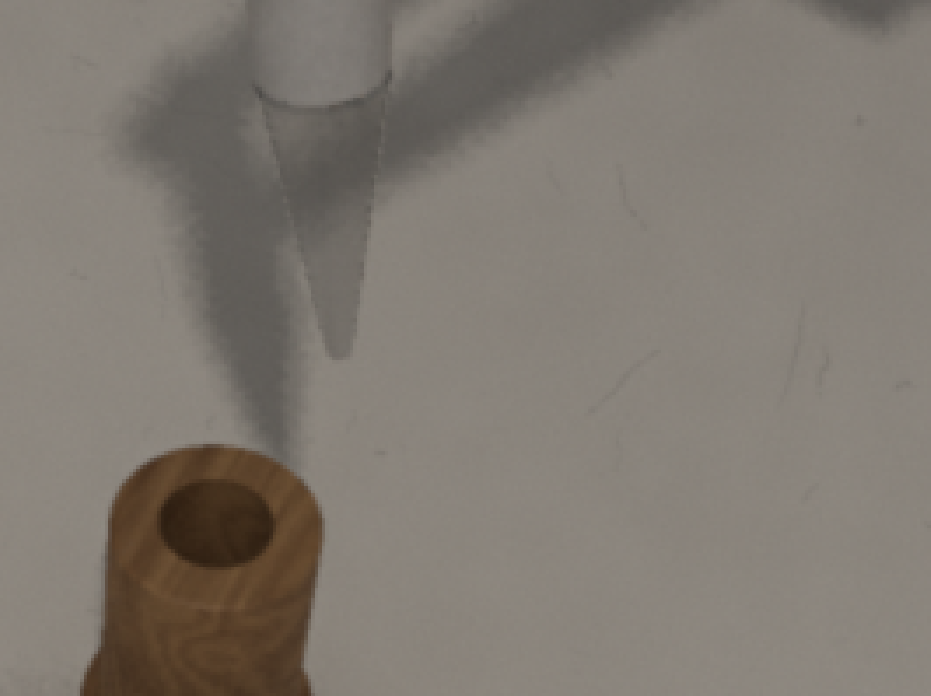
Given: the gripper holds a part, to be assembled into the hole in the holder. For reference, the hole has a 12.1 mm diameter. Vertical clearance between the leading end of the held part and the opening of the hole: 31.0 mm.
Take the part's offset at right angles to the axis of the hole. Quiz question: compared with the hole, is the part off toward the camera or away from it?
Toward it
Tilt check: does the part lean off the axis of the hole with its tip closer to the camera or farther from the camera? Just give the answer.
Closer
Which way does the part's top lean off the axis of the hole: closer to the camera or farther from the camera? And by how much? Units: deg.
Farther, 6°
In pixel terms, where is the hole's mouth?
(216, 523)
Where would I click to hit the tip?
(339, 351)
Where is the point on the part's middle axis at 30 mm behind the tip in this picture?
(323, 79)
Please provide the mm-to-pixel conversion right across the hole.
9.7
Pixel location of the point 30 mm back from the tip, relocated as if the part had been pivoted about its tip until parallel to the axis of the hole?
(378, 106)
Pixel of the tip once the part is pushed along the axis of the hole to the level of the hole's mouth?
(307, 559)
